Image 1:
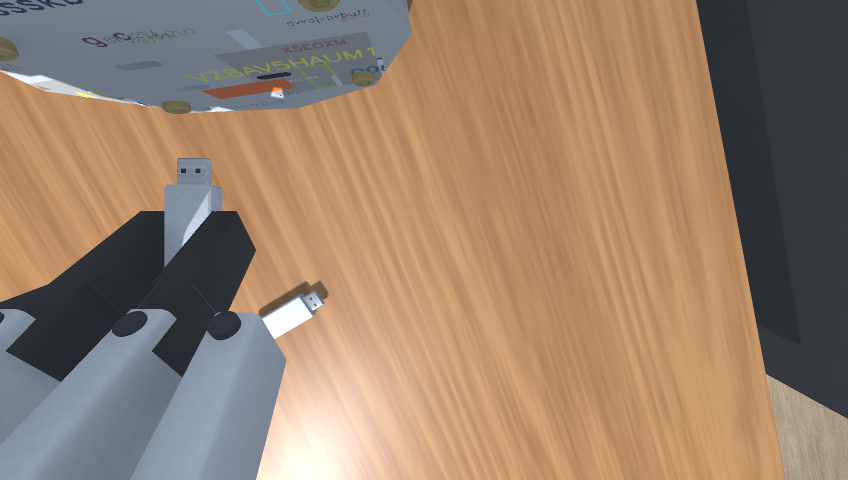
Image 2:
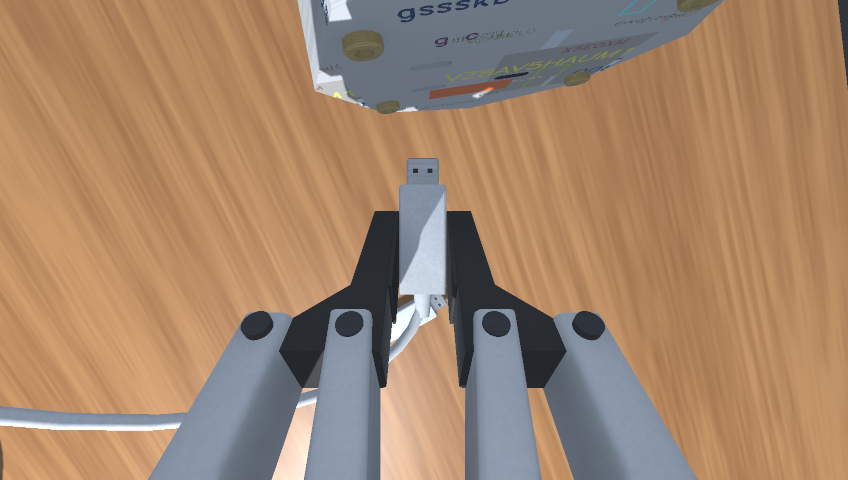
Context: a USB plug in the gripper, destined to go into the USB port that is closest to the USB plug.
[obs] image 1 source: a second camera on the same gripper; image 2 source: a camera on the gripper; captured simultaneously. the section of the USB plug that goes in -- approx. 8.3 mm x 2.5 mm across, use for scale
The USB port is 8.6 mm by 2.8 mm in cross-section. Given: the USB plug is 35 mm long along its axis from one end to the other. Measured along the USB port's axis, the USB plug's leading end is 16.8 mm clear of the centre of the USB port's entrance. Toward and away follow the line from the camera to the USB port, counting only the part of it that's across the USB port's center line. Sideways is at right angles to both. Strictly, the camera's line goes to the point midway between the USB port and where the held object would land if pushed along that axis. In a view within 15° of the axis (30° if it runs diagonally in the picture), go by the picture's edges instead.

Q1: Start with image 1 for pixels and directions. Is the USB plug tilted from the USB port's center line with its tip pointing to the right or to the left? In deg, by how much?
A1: right, 13 degrees
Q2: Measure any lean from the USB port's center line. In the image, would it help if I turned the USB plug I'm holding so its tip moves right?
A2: No
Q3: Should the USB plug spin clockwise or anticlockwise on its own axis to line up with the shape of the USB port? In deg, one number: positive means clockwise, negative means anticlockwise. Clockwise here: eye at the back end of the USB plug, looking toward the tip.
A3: 0
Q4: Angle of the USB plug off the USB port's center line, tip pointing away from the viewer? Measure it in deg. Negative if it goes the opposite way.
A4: 5
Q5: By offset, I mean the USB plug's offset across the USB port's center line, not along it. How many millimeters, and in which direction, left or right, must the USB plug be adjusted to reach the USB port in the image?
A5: 3.5 mm, right
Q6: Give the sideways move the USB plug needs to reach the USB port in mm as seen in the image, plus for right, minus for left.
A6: +3.5 mm
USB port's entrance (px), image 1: (192, 88)
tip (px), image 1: (194, 159)
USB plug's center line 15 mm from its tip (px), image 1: (194, 217)
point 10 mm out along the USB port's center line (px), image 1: (203, 129)
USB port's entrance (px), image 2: (428, 88)
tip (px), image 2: (422, 159)
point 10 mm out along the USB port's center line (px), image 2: (434, 129)
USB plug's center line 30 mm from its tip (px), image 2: (422, 275)
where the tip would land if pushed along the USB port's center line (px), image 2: (413, 90)
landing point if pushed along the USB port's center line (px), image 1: (175, 90)
